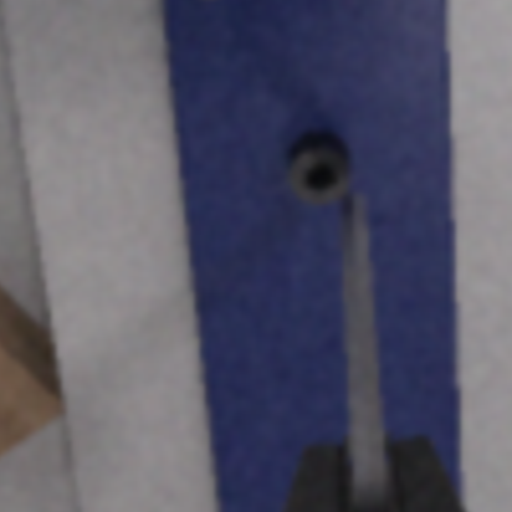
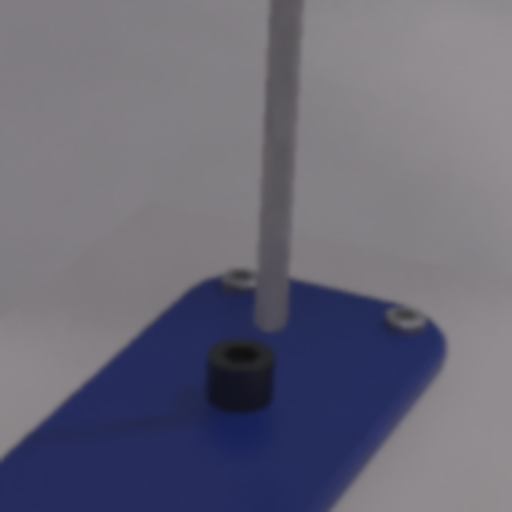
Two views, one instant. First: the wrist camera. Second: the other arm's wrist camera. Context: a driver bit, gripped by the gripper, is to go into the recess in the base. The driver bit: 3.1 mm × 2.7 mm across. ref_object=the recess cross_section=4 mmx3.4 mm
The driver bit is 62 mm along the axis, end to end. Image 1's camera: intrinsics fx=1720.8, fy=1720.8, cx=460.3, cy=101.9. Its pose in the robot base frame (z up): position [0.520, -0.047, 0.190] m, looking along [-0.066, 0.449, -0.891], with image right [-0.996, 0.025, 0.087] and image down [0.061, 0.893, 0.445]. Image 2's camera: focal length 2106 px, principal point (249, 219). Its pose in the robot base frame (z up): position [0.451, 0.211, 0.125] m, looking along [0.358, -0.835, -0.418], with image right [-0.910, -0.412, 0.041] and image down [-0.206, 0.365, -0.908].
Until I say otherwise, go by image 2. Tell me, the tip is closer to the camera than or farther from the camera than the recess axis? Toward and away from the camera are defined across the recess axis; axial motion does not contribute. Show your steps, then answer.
Image 2: tip at (270, 325), recess at (241, 354)
Image 1: tip at (352, 201), recess at (320, 177)
Let g be the gap along the axis, d the offset away from image 2's camera, and s the offset to the right in image 2
s ≈ 2.7 mm
In image 2 it looks 2.9 mm out along the axis: 0.88 g + 0.47 d = 2.9
In image 1 it looks 2.7 mm out along the axis: 0.48 g - 0.79 d - 0.37 s = 2.7
Solving: g = 4.4 mm, d = -2.0 mm
Answer: Closer

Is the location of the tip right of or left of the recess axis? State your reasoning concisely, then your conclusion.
Tip at (270, 325), recess at (241, 354)
Gap along the axis ≈ 4.4 mm
Pushed straight in, it lands at (268, 365)
Its miss has a component of 27.5 px right
Scale that way ≈ 10.17 px/mm
Offset = 27.5 / 10.17 = 2.7 mm
Answer: Right

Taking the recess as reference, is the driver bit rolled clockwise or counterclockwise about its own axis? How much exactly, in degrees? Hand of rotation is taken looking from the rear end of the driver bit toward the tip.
Unclear from this view: probably between 37° clockwise and 7° counterclockwise. I'd look again from closer, or from another side.

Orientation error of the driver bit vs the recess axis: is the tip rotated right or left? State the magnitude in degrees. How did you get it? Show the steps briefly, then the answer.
Tip at (270, 325)
30 mm back along its center line: (285, 34)
If it were straight, that would be at (285, 33)
The difference has a component of 0.3 px left
At about 10.98 px/mm, that's 0.3 / 10.98 = 0.0 mm
Its rear end leans asin(0.0 / 30) = 0° that way
Answer: 0°
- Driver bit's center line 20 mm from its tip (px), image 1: (358, 305)
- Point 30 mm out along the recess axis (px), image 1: (325, 334)
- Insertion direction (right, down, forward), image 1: [-0.09, -0.45, 0.89]
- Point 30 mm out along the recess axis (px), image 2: (254, 69)
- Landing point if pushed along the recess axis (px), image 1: (351, 181)

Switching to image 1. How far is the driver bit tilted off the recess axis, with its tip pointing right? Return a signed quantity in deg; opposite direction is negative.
0
